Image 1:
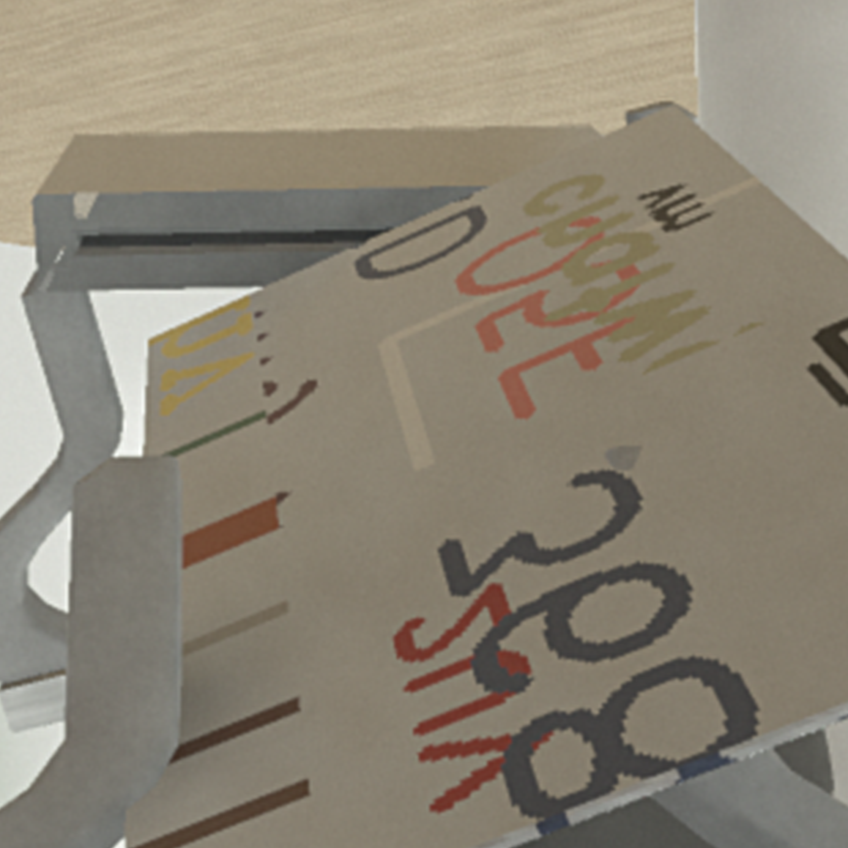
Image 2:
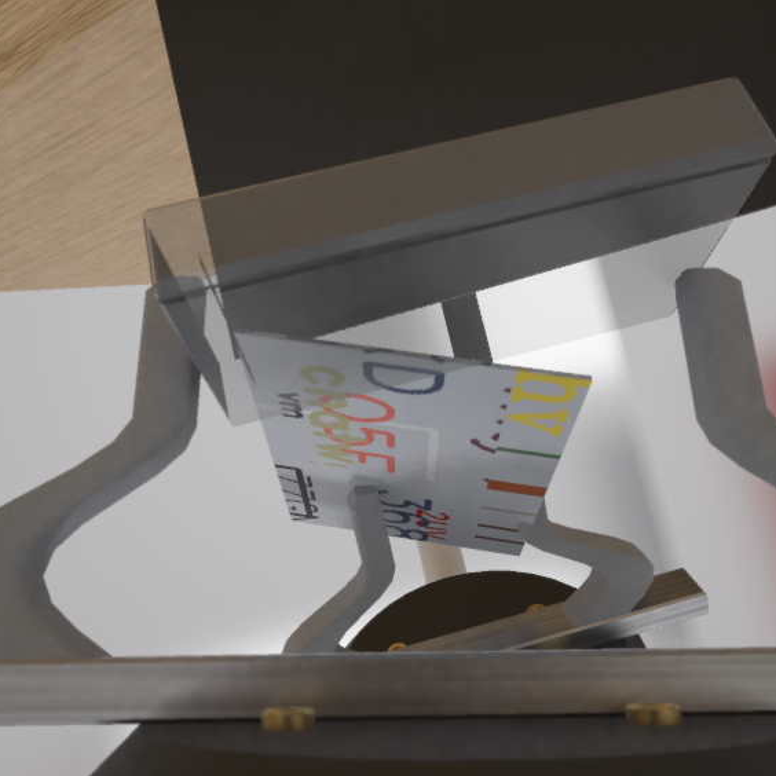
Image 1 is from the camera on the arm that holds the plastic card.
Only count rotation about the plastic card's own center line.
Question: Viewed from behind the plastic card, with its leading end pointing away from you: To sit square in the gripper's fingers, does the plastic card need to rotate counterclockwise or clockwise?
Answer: Clockwise
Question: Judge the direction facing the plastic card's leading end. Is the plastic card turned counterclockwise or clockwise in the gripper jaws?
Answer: Clockwise
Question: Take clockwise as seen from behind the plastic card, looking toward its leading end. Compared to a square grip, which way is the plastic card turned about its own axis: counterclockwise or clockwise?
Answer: Counterclockwise
